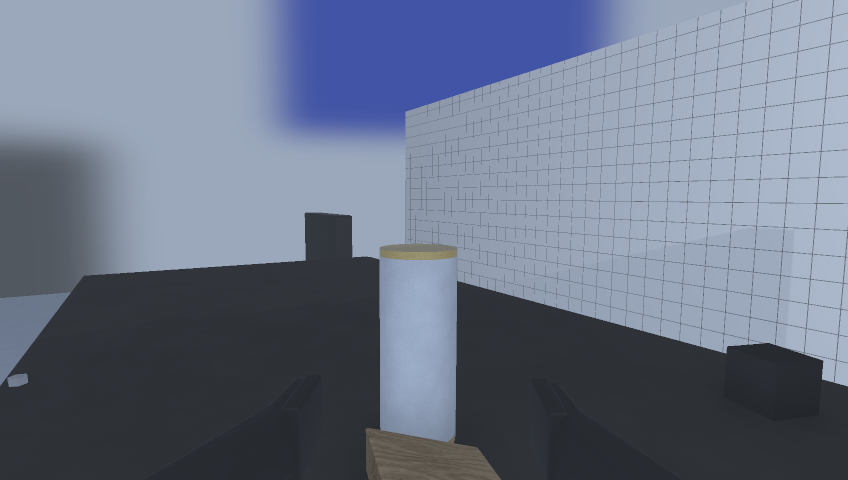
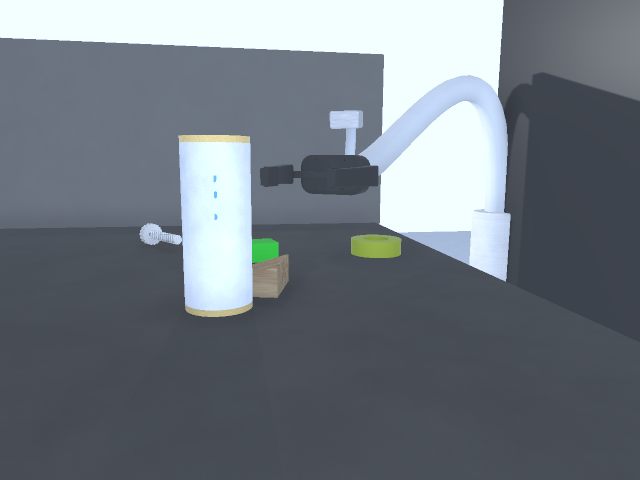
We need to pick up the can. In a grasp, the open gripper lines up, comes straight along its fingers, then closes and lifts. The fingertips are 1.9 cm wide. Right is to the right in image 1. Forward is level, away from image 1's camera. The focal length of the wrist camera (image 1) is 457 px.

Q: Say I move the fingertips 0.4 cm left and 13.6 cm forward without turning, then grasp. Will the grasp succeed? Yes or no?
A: No

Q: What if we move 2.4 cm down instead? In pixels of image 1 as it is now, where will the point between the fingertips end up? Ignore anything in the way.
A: (425, 475)

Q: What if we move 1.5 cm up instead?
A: (425, 366)
